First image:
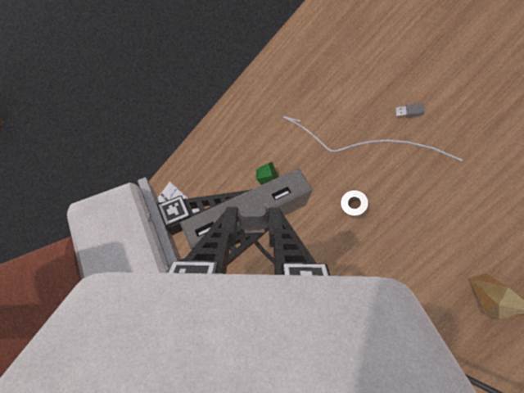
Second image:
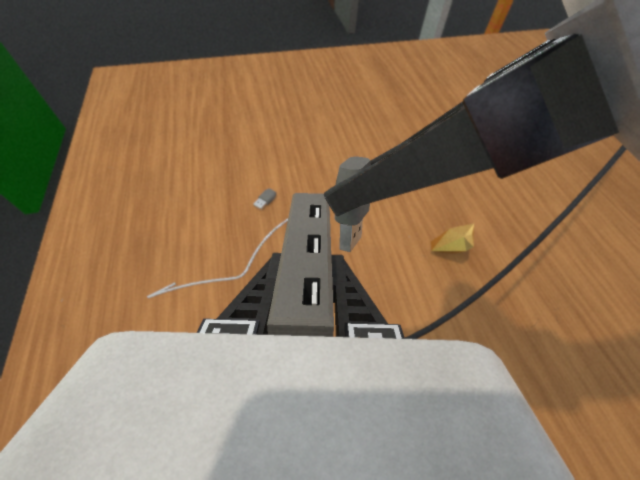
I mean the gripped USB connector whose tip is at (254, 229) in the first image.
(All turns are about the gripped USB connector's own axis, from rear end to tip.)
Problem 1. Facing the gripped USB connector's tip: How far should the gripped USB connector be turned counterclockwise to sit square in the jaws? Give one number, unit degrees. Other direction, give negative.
2.6

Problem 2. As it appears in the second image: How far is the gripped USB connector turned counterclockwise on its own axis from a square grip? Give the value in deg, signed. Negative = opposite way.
2.6

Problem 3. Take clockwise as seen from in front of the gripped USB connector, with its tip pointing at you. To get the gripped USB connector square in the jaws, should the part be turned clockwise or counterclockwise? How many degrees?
2.6 degrees counterclockwise

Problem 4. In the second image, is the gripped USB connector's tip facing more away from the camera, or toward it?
Away
